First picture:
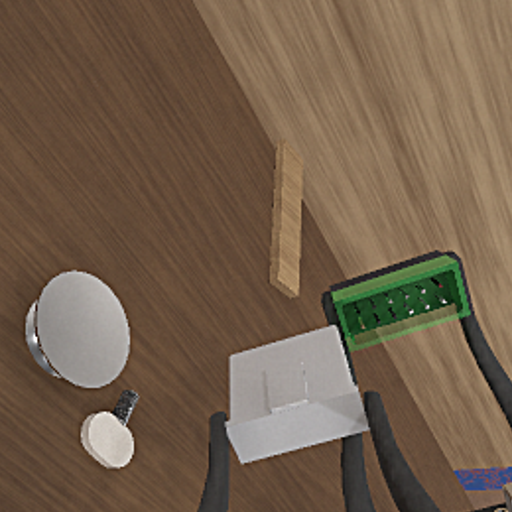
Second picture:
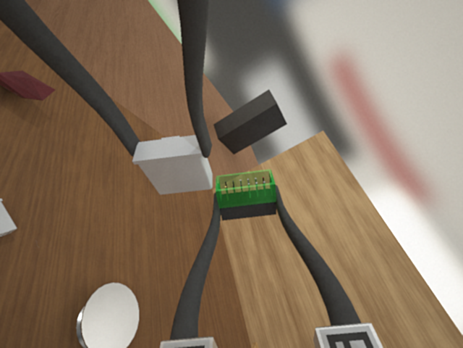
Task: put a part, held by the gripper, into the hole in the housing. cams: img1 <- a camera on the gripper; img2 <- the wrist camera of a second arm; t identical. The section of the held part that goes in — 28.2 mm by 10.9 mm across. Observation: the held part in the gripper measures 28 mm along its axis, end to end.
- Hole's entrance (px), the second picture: (244, 179)
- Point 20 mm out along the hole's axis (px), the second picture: (240, 147)
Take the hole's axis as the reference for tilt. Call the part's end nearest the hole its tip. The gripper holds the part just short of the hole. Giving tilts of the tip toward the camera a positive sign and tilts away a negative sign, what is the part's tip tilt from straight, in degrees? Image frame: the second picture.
-18°
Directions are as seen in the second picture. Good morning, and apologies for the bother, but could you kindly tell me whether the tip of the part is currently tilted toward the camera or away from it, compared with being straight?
Away
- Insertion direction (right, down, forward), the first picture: [0.06, -0.32, 0.95]
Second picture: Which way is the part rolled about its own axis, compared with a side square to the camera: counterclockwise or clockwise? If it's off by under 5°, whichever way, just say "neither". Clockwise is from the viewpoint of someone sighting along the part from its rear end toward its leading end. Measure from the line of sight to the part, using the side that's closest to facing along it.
Clockwise
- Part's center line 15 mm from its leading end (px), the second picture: (177, 166)
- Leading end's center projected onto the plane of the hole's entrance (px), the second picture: (188, 188)
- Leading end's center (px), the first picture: (287, 356)
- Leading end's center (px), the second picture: (186, 183)
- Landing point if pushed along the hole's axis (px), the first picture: (287, 352)
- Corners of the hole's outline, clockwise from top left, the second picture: (218, 177), (268, 170), (272, 182), (218, 189)
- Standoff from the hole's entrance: 3.7 mm
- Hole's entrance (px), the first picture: (402, 308)
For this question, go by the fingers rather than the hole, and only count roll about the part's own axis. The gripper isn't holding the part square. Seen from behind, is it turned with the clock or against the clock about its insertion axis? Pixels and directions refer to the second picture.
It's turned against the clock.
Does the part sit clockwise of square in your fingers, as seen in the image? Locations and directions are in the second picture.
No
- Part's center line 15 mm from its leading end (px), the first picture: (292, 392)
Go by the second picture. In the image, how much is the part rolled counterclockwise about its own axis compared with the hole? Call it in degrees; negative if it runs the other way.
-1
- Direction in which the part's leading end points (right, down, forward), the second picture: [0.13, 0.60, 0.79]
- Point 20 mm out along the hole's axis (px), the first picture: (417, 328)
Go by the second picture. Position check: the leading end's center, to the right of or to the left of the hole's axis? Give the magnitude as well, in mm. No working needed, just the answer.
30.8 mm left
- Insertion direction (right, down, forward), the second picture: [0.13, 0.81, 0.57]
